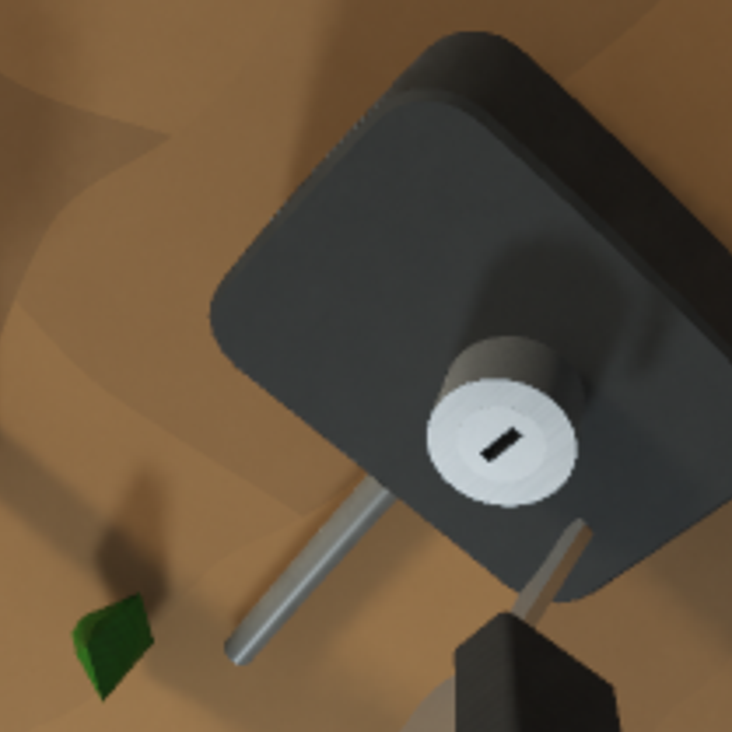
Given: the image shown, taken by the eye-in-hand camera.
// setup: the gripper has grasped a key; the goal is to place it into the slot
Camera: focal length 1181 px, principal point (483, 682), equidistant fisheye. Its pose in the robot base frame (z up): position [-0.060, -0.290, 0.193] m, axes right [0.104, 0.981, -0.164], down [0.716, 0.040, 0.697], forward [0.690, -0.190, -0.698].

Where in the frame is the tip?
(580, 525)
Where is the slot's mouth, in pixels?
(501, 444)
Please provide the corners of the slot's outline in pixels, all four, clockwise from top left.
(478, 453), (512, 425), (524, 435), (490, 463)
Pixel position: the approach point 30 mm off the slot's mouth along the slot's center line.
(464, 573)
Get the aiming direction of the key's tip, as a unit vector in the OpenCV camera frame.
[0.42, -0.67, 0.61]
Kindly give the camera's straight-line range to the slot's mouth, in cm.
17.3 cm
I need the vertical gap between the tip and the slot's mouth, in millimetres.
1.5 mm
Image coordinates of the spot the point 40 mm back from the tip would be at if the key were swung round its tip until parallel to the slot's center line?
(547, 717)
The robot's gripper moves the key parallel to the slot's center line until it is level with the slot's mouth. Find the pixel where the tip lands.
(581, 519)
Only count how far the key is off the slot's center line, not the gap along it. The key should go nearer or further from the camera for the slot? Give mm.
Nearer, 10.2 mm.
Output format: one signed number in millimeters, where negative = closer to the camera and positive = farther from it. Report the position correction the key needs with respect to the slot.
-10.2
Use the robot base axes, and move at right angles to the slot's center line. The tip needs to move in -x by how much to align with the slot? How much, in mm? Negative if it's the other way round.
13.3
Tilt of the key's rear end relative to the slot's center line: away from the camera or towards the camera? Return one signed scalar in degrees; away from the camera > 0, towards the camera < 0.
5
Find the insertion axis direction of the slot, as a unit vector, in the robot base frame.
[0.00, 0.00, -1.00]
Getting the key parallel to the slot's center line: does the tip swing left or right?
Left
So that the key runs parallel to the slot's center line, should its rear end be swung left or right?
Right
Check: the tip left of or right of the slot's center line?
Right
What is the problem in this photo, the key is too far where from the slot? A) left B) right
B
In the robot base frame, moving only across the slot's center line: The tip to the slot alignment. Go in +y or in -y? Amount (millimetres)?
-y, 11.0 mm
